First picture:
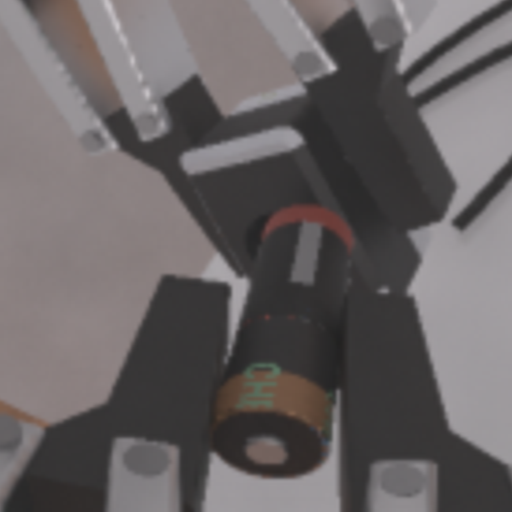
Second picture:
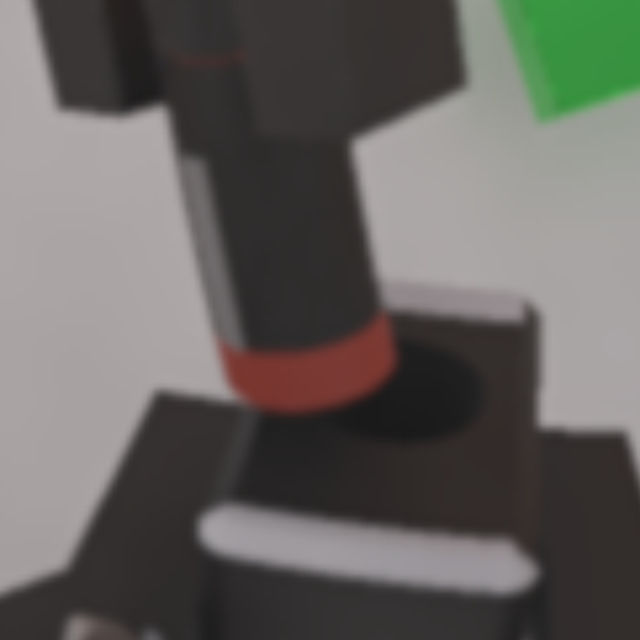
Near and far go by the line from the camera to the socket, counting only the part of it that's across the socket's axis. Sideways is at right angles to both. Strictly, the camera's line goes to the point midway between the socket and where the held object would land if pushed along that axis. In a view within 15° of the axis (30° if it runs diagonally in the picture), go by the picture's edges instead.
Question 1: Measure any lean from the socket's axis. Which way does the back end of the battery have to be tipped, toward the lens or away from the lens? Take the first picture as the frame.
Away from the lens

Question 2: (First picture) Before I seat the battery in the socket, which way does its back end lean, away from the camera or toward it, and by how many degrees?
Toward the camera, by 8 degrees.

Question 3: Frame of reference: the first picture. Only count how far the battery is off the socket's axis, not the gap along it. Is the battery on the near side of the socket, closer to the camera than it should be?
Yes

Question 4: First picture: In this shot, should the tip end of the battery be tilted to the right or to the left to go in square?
It should be tilted to the right.

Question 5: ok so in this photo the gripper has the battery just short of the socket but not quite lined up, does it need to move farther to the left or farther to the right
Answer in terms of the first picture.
farther to the left

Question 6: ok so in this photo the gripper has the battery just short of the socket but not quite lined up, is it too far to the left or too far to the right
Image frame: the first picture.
too far to the right
